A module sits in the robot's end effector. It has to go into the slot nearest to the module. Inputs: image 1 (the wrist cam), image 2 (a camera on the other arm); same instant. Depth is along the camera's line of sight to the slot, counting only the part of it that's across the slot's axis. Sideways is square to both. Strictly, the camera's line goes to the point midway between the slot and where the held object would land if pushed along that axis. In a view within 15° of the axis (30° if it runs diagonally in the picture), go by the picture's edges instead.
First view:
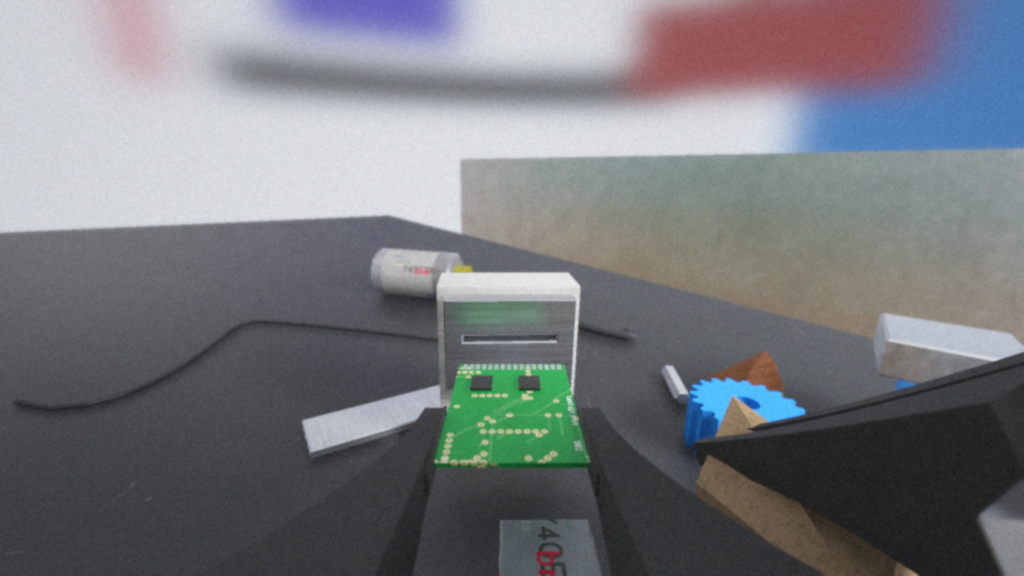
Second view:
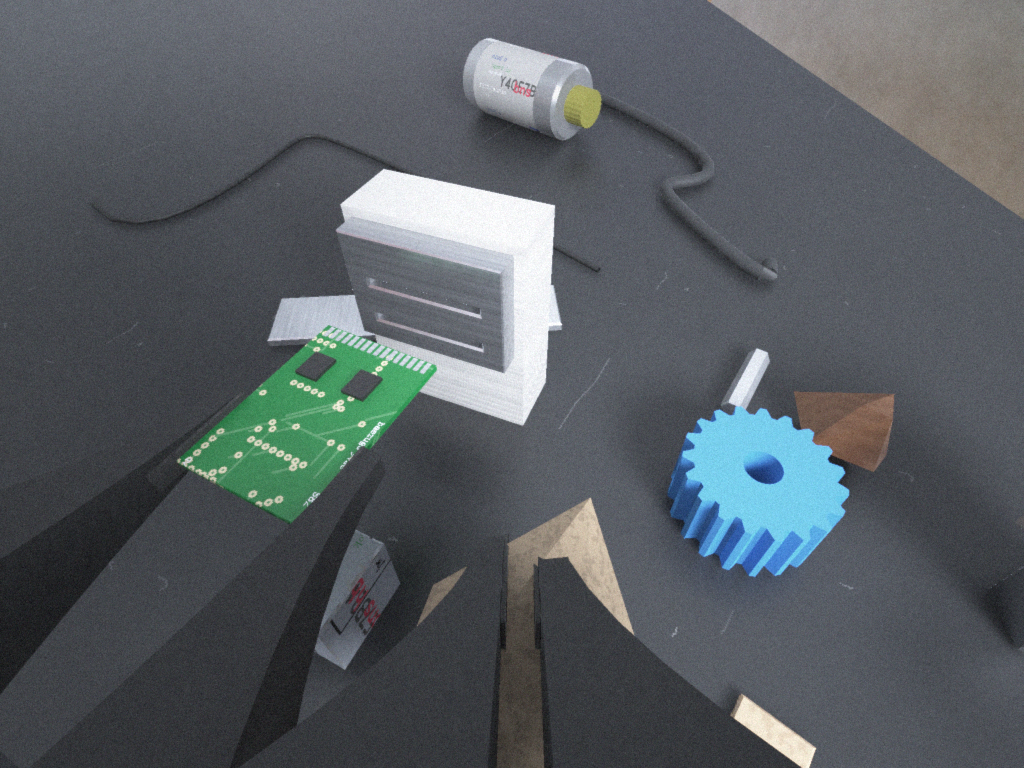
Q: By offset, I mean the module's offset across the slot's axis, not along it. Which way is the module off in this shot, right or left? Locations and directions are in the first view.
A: It's off to the left.
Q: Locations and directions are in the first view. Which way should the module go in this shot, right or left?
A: It should go right.
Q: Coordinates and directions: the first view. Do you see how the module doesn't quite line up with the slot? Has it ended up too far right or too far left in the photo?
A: It's ended up too far left.
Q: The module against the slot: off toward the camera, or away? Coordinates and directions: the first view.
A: away
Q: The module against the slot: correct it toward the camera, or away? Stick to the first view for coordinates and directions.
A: toward the camera
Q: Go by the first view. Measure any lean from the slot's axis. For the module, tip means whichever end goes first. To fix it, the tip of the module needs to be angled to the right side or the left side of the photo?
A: It needs to be angled to the left side.
